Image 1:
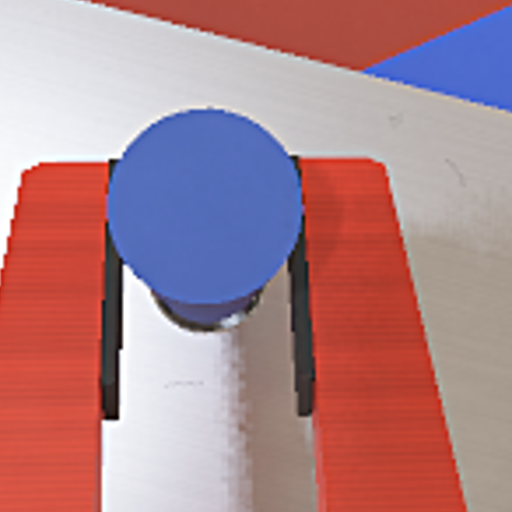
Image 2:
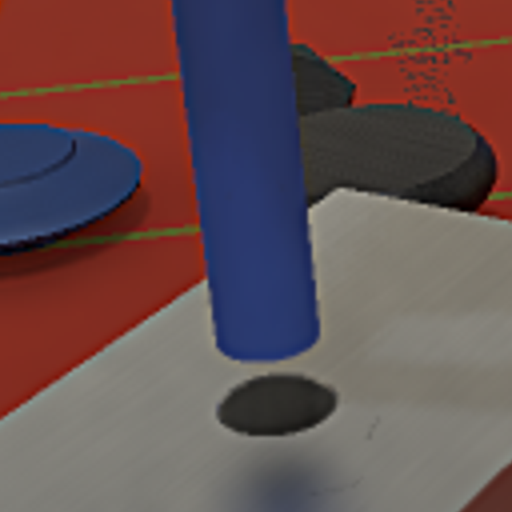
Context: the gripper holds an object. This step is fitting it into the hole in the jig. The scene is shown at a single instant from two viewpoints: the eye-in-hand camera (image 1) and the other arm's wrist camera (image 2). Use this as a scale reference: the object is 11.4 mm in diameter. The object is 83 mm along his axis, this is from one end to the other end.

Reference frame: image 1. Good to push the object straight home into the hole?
Yes. It's lined up and straight, so slide it straight in.
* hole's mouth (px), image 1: (208, 272)
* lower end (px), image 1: (207, 269)
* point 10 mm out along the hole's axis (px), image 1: (208, 268)
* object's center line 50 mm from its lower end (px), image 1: (206, 240)
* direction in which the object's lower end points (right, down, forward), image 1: [-0.08, 0.13, 0.99]
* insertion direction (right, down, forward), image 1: [-0.08, 0.13, 0.99]
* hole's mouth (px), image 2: (276, 404)
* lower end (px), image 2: (268, 337)
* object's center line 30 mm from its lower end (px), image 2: (237, 79)
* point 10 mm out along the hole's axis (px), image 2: (267, 324)
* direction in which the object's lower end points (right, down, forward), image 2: [0.09, 0.90, 0.43]
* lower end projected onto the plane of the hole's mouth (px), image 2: (276, 404)
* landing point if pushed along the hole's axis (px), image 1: (207, 272)
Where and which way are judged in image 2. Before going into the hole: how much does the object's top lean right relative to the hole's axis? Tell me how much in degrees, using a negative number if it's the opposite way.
0
